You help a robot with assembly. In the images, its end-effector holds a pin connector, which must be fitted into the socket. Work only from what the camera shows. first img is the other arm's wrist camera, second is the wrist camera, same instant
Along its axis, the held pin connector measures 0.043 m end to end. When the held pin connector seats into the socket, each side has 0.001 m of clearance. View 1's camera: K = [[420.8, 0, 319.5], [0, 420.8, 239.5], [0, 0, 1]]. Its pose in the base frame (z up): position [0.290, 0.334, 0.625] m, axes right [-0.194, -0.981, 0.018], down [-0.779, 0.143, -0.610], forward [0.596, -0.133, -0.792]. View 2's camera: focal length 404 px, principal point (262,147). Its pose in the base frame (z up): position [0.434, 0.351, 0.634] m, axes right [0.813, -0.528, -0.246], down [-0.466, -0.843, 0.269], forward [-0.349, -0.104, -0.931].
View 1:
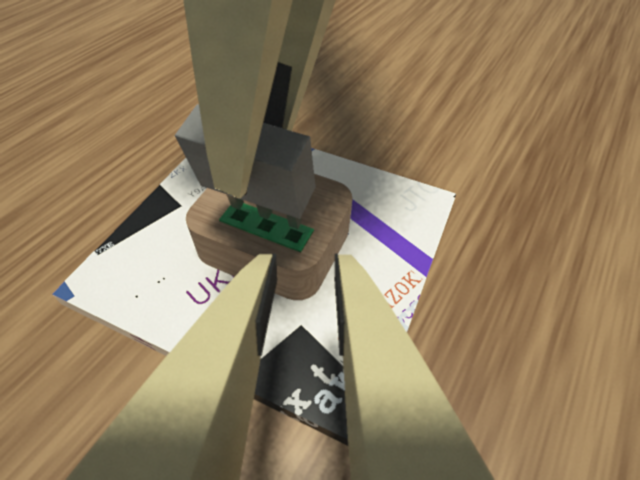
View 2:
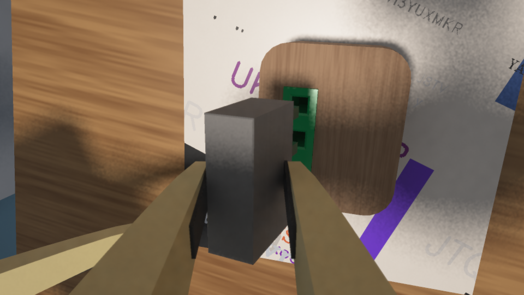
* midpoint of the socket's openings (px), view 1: (266,224)
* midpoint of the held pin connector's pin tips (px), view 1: (266,214)
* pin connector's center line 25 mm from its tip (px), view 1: (253,173)
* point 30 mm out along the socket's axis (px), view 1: (258,166)
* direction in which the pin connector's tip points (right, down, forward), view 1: [0.05, 0.47, 0.88]
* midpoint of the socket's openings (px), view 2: (296,139)
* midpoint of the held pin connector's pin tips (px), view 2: (292,146)
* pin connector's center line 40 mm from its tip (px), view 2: (234,187)
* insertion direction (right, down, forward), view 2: [0.25, -0.27, 0.93]
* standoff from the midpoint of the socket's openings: 6.6 mm
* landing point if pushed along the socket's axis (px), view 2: (295,141)
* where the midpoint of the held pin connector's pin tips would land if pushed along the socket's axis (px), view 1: (267,225)
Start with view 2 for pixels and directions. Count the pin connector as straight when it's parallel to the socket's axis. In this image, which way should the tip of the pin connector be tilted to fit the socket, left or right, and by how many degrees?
Left, 11 degrees
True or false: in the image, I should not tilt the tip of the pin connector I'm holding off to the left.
False
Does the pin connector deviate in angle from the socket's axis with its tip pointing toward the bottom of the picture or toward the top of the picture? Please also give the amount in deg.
0°
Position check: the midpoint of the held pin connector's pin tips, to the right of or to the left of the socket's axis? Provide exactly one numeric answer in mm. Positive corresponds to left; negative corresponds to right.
0.3
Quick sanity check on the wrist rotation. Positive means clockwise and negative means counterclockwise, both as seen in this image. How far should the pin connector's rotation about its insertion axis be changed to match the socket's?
2°
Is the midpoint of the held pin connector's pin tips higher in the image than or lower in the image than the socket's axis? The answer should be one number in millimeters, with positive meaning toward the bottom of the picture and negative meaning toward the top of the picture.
0.8
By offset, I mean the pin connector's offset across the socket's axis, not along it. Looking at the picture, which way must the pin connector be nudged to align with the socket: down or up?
Up
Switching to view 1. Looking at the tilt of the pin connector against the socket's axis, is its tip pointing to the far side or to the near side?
far side
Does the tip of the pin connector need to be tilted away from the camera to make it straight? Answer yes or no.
no
